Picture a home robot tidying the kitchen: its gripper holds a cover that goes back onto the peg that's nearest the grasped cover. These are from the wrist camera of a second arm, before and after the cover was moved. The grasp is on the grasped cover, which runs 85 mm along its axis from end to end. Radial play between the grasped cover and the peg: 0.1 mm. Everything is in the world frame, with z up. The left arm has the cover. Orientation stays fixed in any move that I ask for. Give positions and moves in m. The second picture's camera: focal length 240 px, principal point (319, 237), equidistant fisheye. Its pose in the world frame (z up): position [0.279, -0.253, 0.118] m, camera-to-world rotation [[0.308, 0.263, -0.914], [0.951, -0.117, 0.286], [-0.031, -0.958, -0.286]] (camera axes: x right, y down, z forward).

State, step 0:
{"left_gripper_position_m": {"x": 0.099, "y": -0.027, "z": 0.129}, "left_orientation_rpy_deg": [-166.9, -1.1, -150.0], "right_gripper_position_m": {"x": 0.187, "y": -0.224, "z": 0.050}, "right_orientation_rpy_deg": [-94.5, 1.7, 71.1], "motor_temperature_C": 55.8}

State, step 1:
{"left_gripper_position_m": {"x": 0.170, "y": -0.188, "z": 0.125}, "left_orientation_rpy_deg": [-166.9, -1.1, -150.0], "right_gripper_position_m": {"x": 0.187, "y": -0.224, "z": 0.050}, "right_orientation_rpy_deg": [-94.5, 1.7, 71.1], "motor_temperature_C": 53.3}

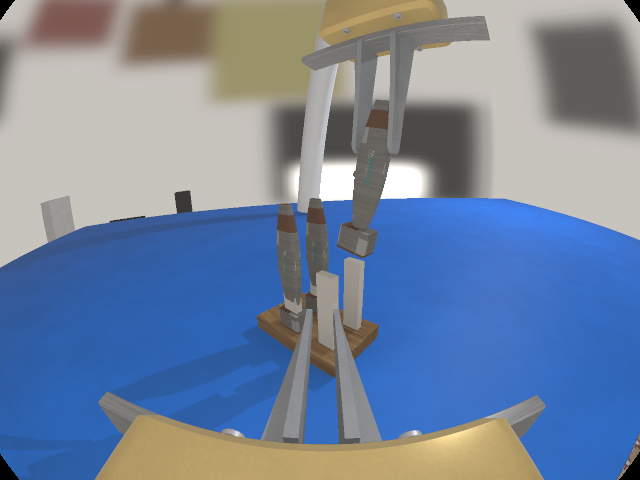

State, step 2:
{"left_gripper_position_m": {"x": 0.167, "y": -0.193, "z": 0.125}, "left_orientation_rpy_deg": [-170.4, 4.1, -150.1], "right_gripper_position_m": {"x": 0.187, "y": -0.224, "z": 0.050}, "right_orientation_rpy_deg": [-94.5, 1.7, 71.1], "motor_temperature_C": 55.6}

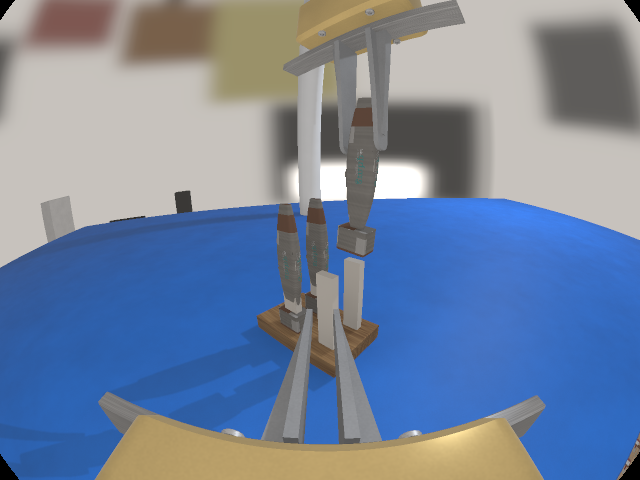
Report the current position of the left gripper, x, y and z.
{"x": 0.167, "y": -0.193, "z": 0.125}

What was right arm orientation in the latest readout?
[-94.5, 1.7, 71.1]
